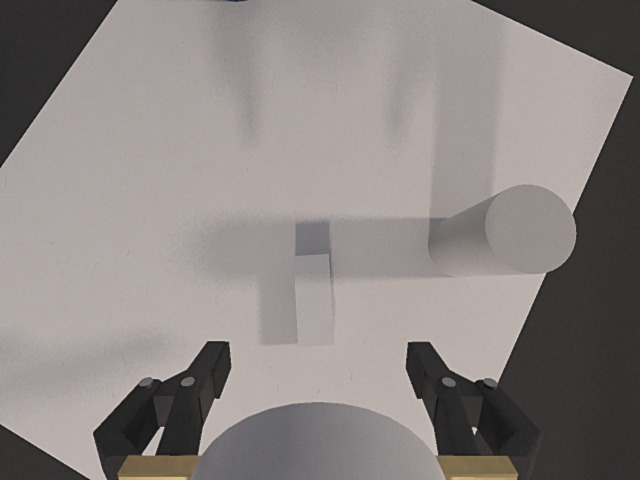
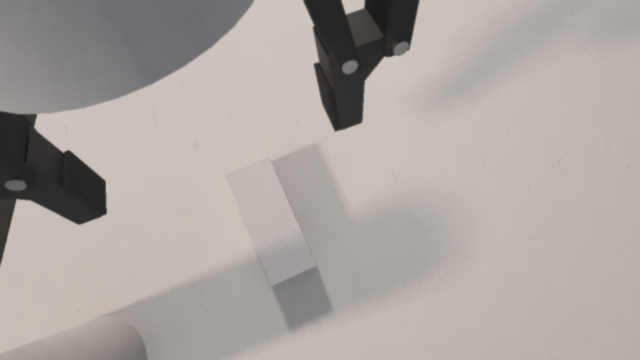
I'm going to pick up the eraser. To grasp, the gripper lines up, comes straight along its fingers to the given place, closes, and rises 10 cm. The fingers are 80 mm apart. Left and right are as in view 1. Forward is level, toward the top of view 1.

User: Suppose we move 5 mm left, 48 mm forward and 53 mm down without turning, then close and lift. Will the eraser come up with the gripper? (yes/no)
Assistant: no
